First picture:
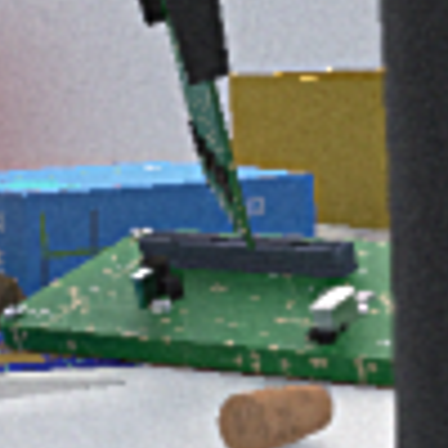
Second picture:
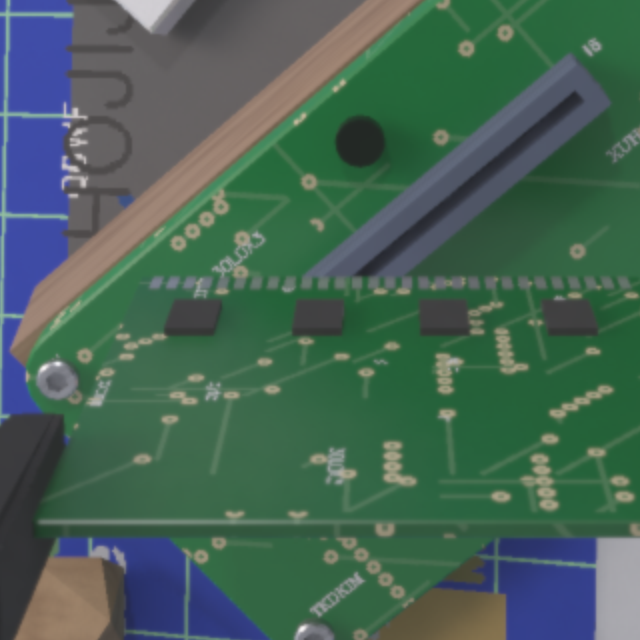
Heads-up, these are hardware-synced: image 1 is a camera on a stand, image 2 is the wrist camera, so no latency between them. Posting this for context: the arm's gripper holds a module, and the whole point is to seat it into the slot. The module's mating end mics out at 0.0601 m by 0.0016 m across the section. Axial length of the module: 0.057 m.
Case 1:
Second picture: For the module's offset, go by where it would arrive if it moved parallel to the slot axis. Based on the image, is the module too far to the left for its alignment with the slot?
Yes
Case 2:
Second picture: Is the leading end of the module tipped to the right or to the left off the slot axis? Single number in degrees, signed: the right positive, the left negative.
0
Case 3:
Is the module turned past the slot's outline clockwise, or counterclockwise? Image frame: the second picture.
clockwise
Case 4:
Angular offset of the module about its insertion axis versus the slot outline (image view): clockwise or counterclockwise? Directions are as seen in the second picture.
clockwise
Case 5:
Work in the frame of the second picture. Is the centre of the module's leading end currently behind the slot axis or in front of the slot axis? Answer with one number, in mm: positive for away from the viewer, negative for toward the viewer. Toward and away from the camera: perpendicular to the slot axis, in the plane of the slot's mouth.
1.5
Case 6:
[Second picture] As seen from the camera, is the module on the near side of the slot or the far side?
far
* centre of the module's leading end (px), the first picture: (228, 213)
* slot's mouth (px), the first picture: (241, 240)
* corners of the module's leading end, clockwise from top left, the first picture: (205, 183), (211, 181), (254, 246), (247, 248)
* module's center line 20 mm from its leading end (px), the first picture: (210, 138)
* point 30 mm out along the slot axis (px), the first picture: (215, 128)
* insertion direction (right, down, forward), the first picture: [0.21, 0.90, 0.37]
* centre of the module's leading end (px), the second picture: (390, 282)
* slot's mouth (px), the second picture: (395, 249)
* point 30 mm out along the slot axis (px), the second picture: (396, 345)
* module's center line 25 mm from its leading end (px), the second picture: (390, 369)
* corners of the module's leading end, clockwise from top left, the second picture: (150, 276), (630, 276), (629, 288), (151, 288)
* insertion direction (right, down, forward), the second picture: [0.00, -0.21, 0.98]
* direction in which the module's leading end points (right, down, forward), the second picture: [0.00, -0.21, 0.98]
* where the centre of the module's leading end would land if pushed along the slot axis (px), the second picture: (390, 260)
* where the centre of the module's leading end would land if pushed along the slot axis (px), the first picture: (235, 241)
